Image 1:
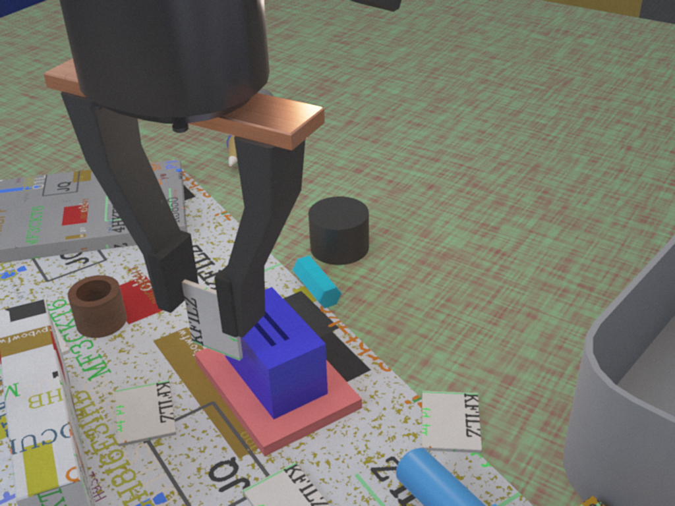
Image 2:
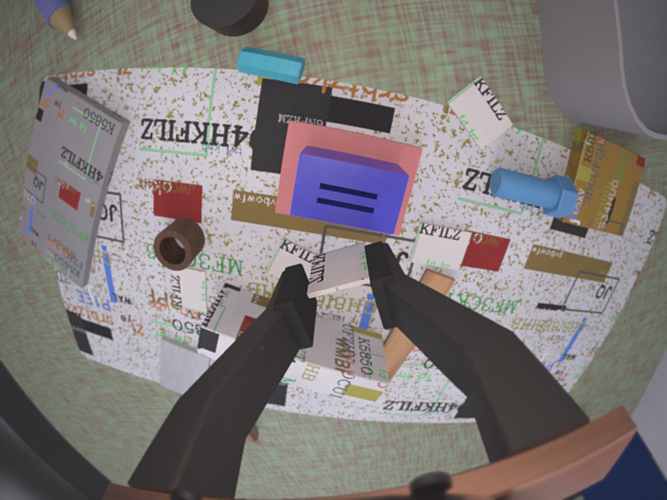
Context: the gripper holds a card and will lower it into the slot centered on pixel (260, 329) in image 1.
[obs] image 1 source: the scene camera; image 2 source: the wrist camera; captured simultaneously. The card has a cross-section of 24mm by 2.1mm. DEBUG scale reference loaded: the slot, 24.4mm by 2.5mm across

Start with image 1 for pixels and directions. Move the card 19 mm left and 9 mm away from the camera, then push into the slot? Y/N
No. That move goes the wrong way. Twist the card 28 deg clockwise, as seen from its tail end. Shift the card 19 mm right and 9 mm away from the camera. Then guide it straight in.
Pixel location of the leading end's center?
[217, 350]
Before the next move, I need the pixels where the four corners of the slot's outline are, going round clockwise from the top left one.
[244, 314], [249, 312], [276, 344], [271, 346]
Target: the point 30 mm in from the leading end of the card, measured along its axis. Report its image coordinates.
[208, 293]
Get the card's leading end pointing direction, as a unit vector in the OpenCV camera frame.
[0.03, 0.81, 0.59]
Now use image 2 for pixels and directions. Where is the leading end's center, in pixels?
[339, 250]
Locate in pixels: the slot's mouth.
[345, 205]
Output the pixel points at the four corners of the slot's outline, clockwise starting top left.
[317, 197], [374, 208], [373, 213], [316, 202]
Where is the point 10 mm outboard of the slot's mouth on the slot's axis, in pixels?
[346, 212]
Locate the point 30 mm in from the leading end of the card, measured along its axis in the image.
[339, 285]
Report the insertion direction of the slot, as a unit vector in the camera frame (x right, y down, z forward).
[0.00, -0.40, 0.91]
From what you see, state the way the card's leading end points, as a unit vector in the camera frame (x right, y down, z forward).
[0.00, -0.40, 0.91]
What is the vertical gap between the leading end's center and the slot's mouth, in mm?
0 mm
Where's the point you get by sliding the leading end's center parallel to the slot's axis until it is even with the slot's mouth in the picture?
[339, 250]
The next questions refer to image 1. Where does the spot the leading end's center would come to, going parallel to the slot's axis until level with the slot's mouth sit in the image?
[217, 350]
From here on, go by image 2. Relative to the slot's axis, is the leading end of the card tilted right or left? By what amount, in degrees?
0 deg
